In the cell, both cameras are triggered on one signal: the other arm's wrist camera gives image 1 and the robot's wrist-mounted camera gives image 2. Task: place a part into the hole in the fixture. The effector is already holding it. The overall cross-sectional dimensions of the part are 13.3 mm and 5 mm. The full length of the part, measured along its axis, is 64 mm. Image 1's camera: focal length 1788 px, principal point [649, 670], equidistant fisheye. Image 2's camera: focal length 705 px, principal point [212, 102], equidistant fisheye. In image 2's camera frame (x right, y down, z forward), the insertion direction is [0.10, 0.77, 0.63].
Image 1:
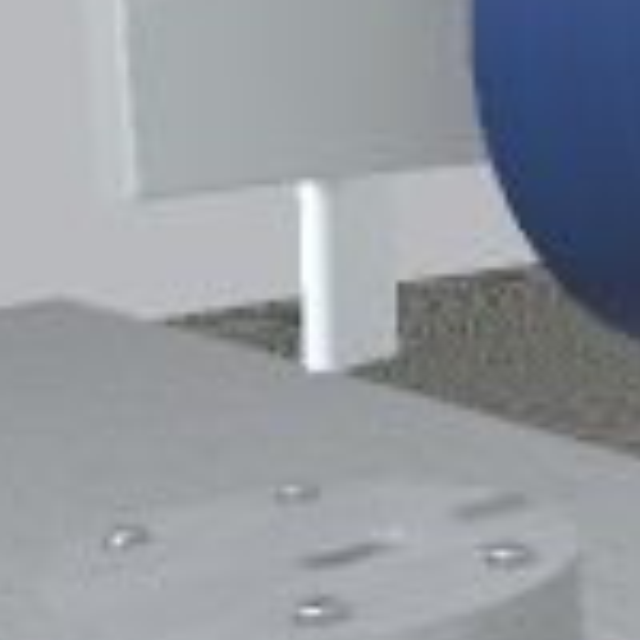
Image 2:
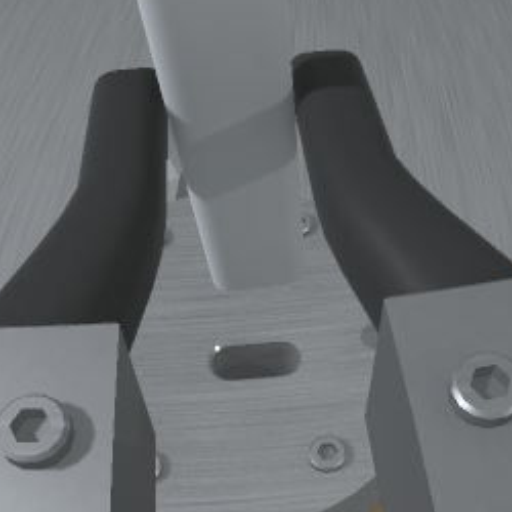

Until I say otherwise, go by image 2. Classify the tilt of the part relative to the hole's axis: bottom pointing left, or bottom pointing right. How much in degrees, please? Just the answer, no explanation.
right, 2 degrees
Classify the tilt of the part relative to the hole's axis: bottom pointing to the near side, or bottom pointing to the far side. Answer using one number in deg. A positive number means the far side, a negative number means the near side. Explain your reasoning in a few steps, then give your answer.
If it were straight, the part would be seen about 37° from end-on
It's seen about 30° from end-on
Its rear end leans 37 - 30 = 7° to the near side, so its bottom points to the far side
Answer: 7
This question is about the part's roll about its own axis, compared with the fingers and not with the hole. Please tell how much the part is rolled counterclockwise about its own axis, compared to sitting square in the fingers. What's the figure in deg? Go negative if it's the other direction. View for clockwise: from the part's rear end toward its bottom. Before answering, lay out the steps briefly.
Across its bottom, its midline runs from [213, 278] to [304, 266]
Square in the fingers, that would run from [213, 278] to [304, 266]
So it's rolled about 0°
Answer: 0
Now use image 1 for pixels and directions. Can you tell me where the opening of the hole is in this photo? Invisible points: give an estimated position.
[355, 550]
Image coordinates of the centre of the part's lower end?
[352, 359]
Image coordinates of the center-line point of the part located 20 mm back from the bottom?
[348, 203]
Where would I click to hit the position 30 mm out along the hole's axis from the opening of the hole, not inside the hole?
[338, 319]
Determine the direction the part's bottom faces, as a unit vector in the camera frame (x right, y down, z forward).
[-0.02, 0.89, 0.45]
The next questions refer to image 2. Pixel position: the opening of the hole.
[256, 358]
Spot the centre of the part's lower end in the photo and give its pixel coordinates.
[258, 272]
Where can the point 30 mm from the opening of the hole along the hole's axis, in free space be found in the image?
[244, 250]
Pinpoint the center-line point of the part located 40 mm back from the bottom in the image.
[223, 67]
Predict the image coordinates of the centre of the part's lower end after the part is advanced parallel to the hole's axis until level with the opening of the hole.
[266, 357]
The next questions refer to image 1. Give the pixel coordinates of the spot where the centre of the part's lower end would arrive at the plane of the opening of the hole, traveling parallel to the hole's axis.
[366, 547]
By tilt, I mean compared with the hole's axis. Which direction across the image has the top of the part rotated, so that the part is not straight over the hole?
Right
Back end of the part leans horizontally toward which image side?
Right
